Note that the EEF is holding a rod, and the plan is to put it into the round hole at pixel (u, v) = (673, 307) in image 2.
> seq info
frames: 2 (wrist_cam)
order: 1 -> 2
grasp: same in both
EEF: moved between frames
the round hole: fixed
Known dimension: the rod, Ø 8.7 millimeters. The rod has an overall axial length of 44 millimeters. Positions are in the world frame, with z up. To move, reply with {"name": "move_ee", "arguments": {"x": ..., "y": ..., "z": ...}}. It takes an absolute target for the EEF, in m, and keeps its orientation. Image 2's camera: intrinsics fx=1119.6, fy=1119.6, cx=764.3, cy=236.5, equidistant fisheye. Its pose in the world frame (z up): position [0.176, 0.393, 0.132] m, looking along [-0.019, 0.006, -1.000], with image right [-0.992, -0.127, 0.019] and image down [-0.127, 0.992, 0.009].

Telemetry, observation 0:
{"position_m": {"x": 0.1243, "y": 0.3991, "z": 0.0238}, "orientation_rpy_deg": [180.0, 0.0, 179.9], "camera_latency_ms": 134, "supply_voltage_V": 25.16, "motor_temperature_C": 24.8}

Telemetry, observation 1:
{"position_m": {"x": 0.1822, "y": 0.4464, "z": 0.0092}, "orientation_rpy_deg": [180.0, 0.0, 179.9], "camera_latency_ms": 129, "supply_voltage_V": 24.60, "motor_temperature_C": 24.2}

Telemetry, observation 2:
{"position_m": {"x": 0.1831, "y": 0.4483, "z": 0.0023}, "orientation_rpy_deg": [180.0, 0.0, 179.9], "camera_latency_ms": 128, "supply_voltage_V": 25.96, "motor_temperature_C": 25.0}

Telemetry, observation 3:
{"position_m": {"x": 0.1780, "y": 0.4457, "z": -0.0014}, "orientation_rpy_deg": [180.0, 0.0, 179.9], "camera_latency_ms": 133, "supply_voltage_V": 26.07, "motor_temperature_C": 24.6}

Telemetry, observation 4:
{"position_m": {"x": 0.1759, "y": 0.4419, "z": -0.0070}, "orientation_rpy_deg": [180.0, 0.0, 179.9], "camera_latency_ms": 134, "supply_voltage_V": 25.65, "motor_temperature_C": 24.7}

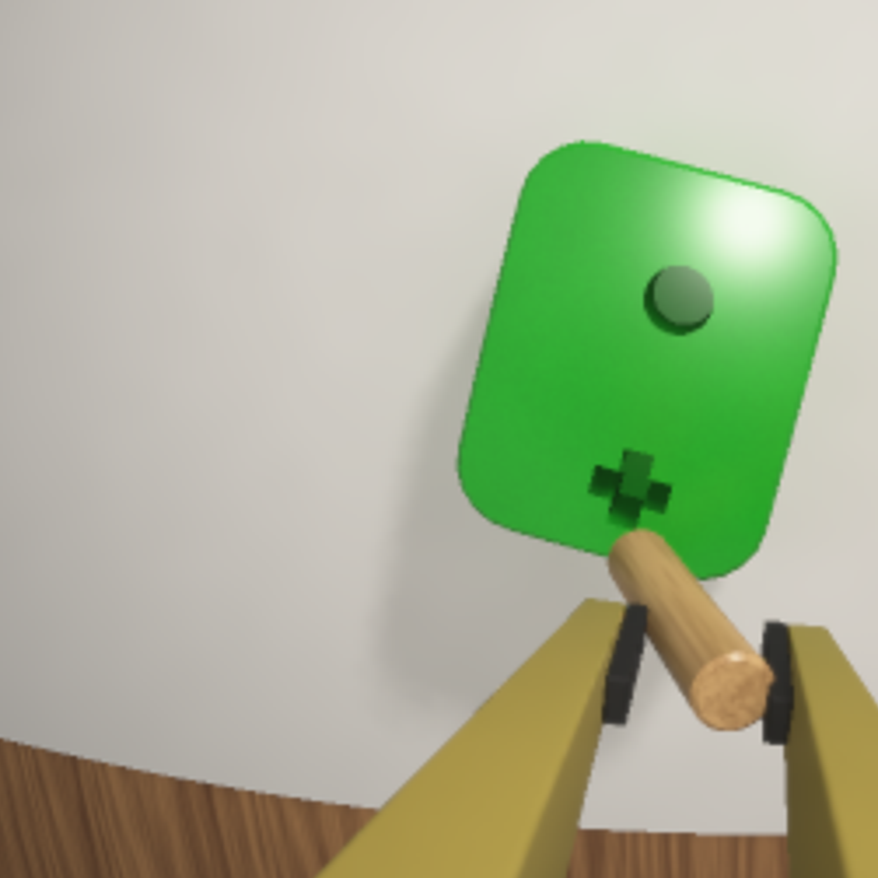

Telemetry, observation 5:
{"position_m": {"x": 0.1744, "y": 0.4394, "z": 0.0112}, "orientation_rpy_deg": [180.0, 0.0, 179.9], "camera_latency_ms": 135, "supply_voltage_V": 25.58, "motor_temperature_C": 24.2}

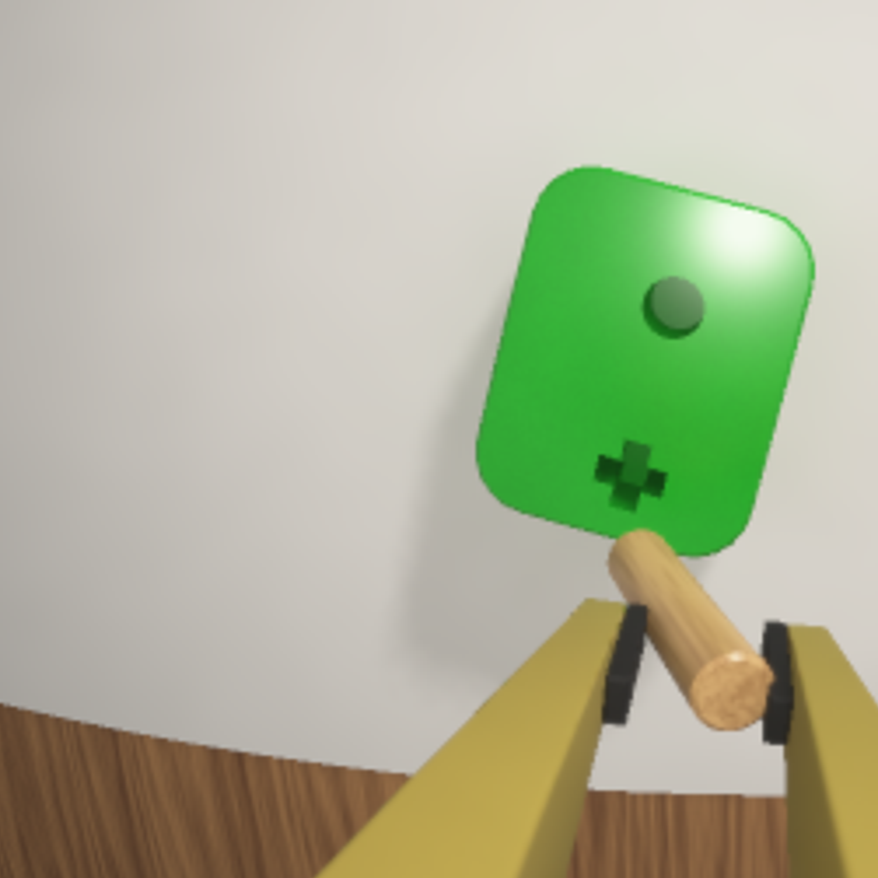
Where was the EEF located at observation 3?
{"x": 0.1780, "y": 0.4457, "z": -0.0014}
